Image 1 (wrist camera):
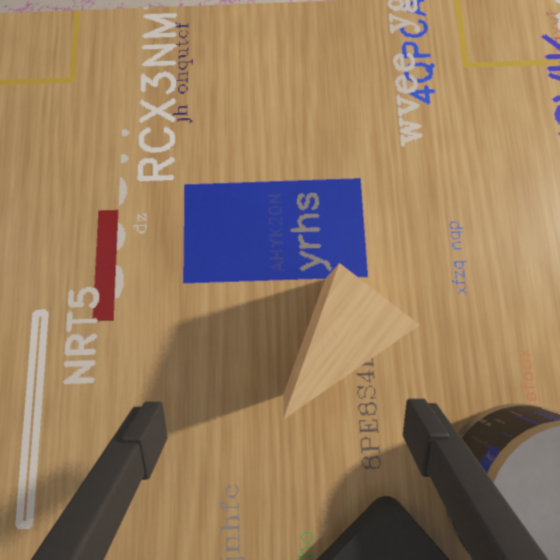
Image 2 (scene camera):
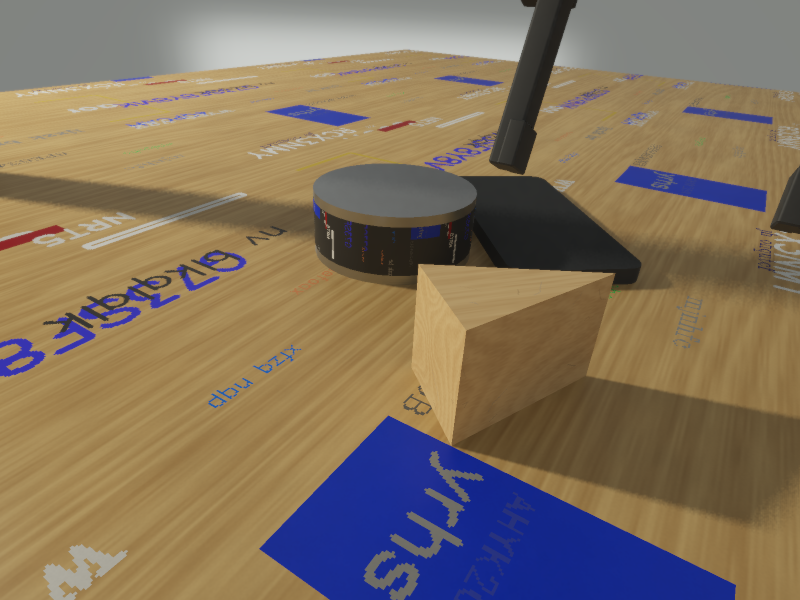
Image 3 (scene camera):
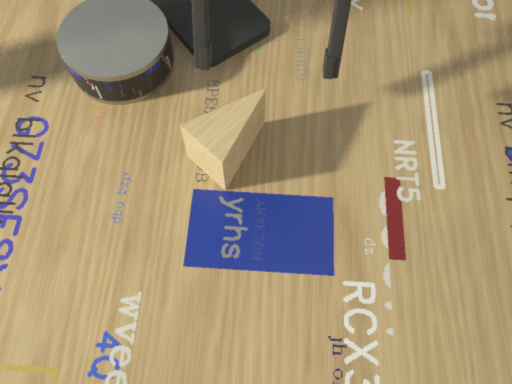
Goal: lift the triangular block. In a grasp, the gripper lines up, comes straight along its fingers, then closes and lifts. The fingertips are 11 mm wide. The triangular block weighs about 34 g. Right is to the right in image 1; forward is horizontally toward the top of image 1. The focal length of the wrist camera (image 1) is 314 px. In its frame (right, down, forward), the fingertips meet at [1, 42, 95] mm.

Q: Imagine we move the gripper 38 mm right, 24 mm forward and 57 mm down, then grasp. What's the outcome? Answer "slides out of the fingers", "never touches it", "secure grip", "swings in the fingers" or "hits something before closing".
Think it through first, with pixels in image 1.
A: Open fingertips: [287, 333] and [433, 331]
Their height above the table: 17 mm
Way in: clear.
The fingers overlap it by 33 mm from their tips.
Width at the pads: 36 mm
Once gripped, the pads press on it about 20° from head-on.
Weight: about 34 g
Center of mass: [338, 332]
The pads can hold that.
Answer: secure grip

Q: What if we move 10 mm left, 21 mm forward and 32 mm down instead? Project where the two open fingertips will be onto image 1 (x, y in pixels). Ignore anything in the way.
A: [173, 344] and [346, 342]

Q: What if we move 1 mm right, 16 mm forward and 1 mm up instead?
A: [172, 365] and [406, 362]

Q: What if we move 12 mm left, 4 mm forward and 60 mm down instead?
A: [186, 374] and [331, 372]

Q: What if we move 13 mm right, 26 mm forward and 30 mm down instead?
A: [227, 332] and [403, 329]
